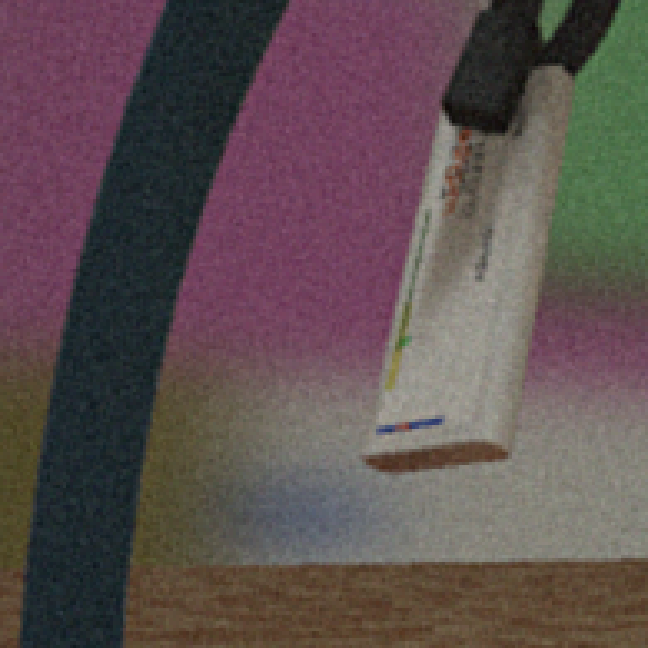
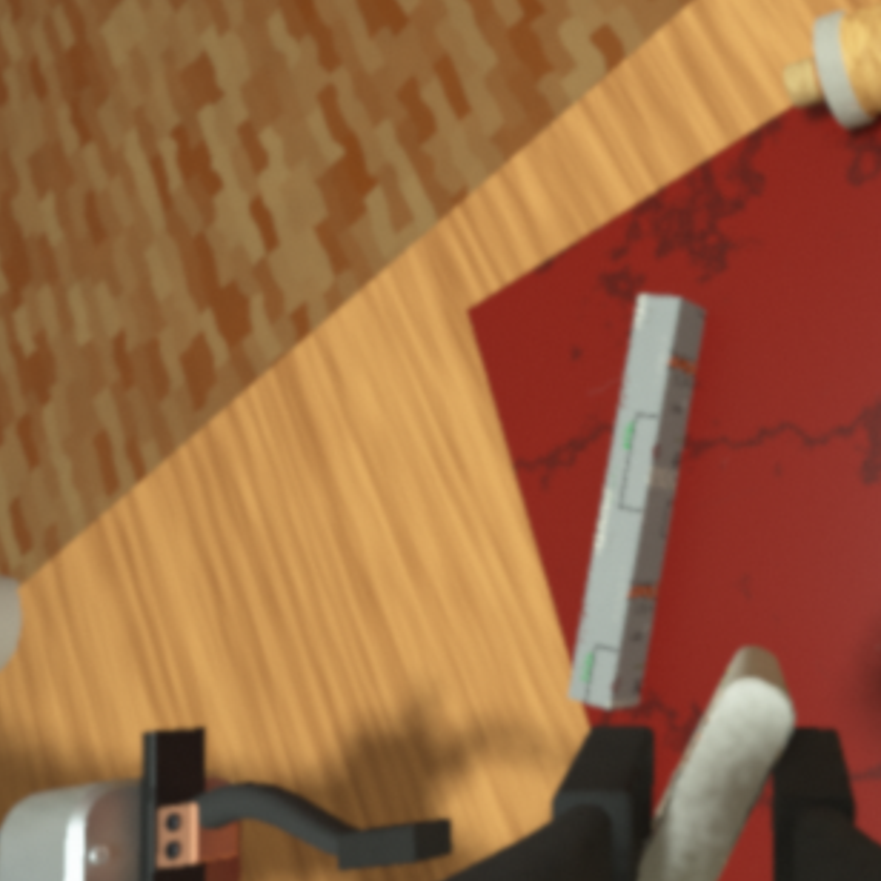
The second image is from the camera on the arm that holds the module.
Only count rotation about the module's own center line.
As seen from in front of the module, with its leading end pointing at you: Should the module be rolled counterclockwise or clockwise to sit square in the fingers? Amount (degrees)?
27° clockwise
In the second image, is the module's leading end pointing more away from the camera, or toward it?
Away
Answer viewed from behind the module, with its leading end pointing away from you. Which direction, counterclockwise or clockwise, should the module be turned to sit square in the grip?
Counterclockwise
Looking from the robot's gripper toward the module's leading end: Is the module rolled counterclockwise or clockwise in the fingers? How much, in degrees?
27° clockwise
